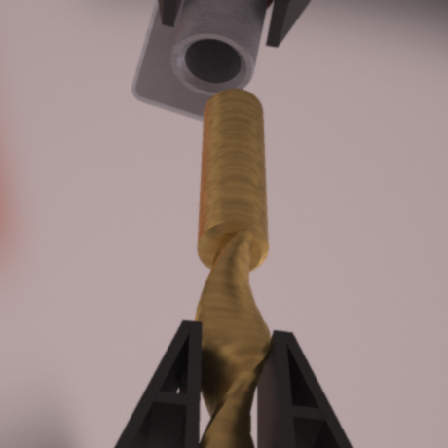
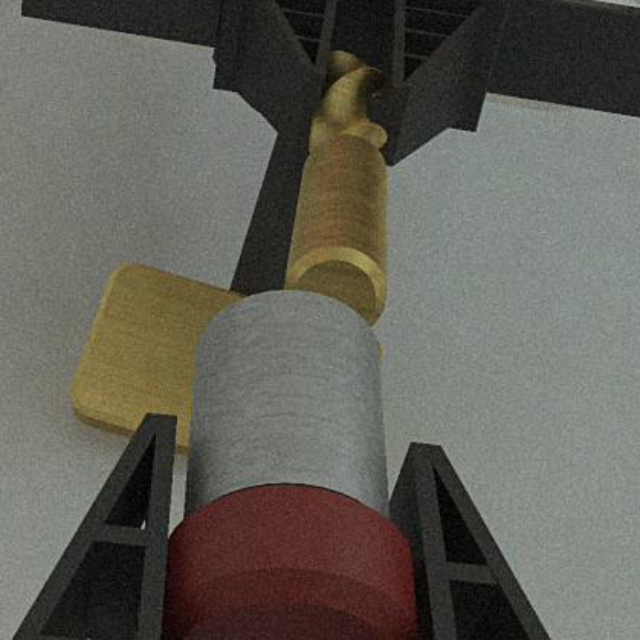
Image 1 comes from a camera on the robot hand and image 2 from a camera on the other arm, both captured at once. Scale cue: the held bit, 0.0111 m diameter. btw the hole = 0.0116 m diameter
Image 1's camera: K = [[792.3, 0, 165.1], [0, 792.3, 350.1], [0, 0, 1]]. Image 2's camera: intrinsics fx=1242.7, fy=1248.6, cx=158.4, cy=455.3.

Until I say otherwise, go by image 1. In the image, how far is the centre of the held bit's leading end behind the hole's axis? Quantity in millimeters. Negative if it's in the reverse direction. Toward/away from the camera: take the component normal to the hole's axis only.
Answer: -7
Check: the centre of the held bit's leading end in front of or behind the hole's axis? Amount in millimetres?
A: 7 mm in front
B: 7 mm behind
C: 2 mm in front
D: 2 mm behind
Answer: A
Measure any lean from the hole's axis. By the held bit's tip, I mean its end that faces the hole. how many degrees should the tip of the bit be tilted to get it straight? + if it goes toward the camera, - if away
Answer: +15.8°
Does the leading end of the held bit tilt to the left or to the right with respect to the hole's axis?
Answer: Left
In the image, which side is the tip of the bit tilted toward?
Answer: Left
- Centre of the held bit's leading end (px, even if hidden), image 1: [233, 111]
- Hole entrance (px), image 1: [211, 66]
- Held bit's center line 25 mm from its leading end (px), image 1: [233, 196]
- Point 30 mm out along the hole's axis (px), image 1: [184, 184]
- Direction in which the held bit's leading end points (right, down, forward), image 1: [0.06, -0.76, 0.65]
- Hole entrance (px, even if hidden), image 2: [286, 356]
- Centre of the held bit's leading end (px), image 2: [334, 298]
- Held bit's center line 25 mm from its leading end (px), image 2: [341, 212]
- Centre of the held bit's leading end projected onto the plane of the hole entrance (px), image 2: [338, 410]
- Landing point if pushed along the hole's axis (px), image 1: [246, 48]
